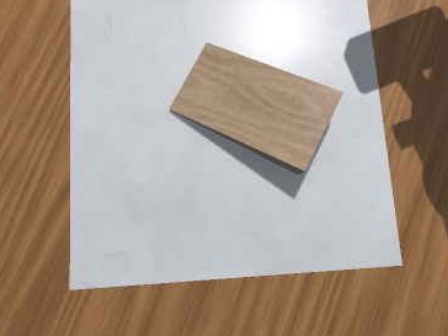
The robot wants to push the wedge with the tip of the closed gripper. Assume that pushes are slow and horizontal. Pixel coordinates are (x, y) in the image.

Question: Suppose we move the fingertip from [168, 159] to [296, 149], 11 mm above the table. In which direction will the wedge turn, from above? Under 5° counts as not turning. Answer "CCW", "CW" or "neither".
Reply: CCW

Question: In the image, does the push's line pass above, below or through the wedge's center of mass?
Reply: Below it

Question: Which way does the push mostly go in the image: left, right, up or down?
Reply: right
